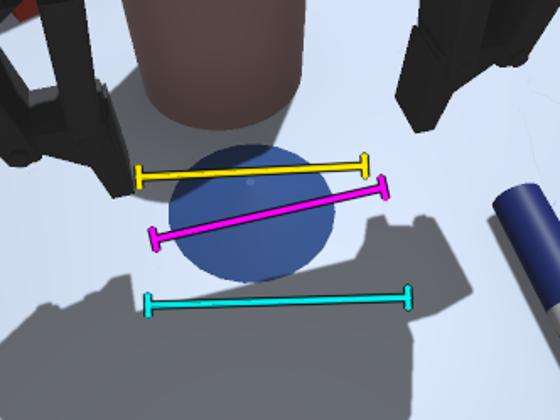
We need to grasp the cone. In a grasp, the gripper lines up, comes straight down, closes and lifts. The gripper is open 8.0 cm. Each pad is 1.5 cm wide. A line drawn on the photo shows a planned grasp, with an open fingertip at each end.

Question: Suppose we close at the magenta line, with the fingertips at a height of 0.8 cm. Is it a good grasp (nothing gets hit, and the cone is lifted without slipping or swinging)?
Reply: No
